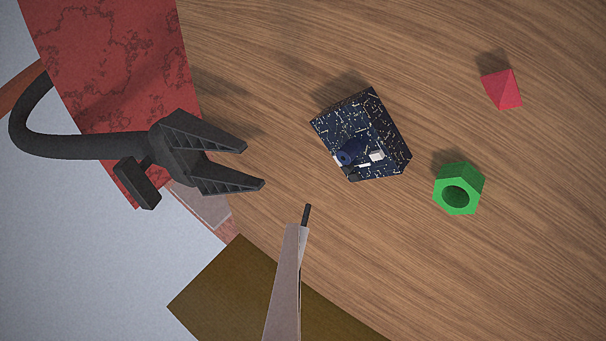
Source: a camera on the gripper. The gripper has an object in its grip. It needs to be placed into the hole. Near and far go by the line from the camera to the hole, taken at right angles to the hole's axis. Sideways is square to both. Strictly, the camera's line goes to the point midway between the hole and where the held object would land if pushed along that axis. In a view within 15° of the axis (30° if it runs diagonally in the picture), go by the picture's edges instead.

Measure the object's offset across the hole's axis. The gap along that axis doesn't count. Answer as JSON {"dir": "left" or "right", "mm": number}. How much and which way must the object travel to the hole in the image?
{"dir": "left", "mm": 3}
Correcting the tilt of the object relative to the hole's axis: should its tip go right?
yes
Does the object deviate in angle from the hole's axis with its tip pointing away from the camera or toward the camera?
toward
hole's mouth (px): [343, 158]
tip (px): [308, 204]
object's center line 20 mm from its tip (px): [300, 237]
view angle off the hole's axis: 52°
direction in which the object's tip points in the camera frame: [0.23, -0.91, 0.34]
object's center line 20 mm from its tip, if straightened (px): [286, 228]
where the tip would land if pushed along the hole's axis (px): [346, 161]
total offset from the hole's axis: 3 mm
